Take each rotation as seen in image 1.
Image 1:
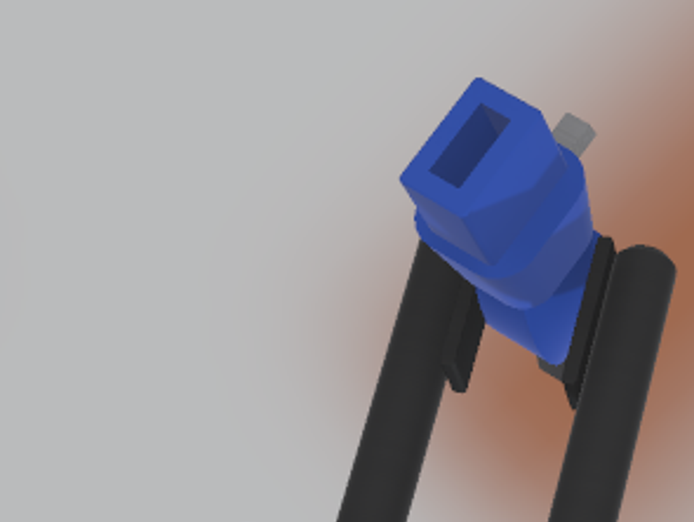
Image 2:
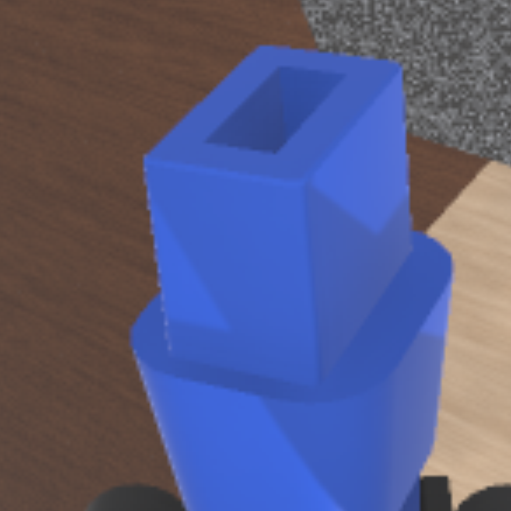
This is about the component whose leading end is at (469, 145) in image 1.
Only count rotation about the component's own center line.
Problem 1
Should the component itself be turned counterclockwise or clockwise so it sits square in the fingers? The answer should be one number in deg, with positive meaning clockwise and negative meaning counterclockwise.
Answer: -24

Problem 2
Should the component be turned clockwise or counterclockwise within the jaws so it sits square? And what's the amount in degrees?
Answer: 24° counterclockwise

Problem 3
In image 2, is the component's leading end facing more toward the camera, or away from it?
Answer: Toward
